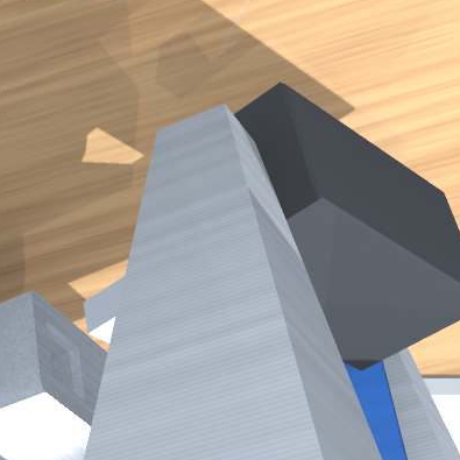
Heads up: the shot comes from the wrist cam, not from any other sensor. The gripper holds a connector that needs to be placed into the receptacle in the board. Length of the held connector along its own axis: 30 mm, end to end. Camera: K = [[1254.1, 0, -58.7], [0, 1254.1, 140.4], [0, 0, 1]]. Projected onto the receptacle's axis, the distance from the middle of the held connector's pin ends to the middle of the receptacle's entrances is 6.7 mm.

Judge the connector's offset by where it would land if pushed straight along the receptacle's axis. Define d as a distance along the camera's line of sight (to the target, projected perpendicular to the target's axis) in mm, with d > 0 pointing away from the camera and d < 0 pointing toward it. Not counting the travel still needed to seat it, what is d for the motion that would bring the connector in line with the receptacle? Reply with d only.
1.4
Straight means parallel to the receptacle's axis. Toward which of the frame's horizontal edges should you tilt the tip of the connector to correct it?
Toward the top edge
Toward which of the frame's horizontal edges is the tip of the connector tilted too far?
Toward the bottom edge
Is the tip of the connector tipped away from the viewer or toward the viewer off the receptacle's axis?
away
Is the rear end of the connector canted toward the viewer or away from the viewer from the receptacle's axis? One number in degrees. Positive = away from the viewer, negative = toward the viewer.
-12
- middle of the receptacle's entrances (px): (95, 384)
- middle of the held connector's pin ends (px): (140, 343)
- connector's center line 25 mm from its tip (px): (346, 220)
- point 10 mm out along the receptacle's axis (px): (182, 352)
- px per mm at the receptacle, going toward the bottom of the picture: 10.0
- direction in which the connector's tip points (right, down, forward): [-0.65, 0.53, 0.55]
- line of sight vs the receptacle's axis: 68°
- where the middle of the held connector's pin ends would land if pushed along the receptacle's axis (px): (82, 364)
